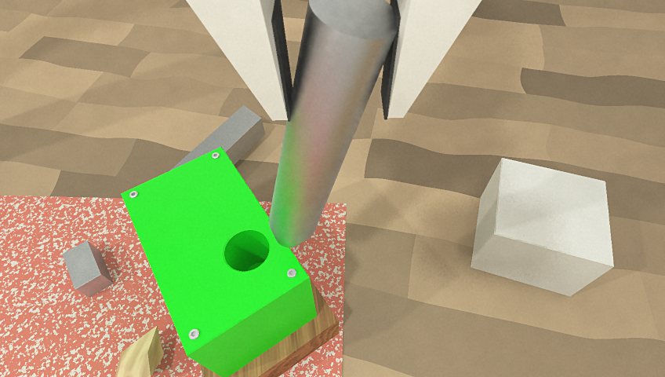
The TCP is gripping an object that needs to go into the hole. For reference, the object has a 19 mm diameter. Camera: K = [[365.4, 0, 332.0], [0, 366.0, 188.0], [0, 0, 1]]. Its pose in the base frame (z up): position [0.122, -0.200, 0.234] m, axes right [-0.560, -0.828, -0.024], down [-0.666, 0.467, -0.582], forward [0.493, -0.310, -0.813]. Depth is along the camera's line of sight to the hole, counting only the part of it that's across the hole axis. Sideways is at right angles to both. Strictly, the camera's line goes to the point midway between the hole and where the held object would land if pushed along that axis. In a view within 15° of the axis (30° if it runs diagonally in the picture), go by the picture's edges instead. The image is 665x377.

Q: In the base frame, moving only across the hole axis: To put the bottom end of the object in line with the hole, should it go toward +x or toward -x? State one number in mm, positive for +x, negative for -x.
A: 11.4

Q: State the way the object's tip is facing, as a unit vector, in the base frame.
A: [0.16, 0.20, -0.97]

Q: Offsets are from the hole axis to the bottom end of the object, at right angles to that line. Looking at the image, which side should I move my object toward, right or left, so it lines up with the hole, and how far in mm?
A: Left, 19.1 mm

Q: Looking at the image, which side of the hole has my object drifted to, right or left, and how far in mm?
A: Right, 19.1 mm

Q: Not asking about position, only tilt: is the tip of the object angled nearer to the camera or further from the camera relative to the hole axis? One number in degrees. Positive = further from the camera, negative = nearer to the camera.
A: 7.0

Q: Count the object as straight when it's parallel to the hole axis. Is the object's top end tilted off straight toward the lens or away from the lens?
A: Toward the lens, 7.0 degrees.

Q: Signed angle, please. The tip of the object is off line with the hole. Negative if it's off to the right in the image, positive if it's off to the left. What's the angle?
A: 12.9°

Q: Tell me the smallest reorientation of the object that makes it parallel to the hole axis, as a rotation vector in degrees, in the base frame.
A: [-11, 9, 0]
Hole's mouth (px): [246, 249]
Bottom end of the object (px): [288, 234]
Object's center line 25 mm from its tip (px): [297, 203]
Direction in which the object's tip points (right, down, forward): [-0.23, 0.55, 0.80]
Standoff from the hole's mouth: 13.0 mm
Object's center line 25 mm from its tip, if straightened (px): [280, 201]
